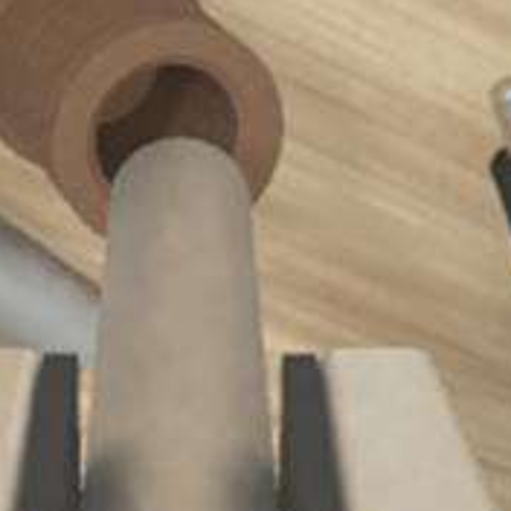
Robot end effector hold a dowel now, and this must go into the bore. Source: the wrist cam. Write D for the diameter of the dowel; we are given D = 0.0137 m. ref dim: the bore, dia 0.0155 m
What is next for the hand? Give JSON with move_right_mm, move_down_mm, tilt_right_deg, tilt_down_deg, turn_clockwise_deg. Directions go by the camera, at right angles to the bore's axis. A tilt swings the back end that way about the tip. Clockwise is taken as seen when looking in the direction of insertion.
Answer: {"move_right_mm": 2.6, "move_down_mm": -2.8, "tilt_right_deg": 18, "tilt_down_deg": -1, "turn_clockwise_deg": 0}

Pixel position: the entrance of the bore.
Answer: (171, 139)

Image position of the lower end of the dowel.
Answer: (180, 204)

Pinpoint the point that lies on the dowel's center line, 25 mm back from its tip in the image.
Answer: (180, 313)

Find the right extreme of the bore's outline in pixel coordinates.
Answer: (241, 132)

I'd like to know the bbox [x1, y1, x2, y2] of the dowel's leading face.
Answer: [110, 138, 249, 268]

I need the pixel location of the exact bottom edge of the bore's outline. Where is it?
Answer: (171, 209)

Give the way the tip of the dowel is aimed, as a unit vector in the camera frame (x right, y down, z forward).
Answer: [0.00, -0.36, 0.93]

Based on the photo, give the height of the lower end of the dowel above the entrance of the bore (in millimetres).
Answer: 11.0 mm

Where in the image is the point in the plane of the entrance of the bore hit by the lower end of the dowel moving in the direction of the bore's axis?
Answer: (147, 168)

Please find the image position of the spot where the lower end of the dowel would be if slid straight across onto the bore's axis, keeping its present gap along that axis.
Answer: (205, 174)
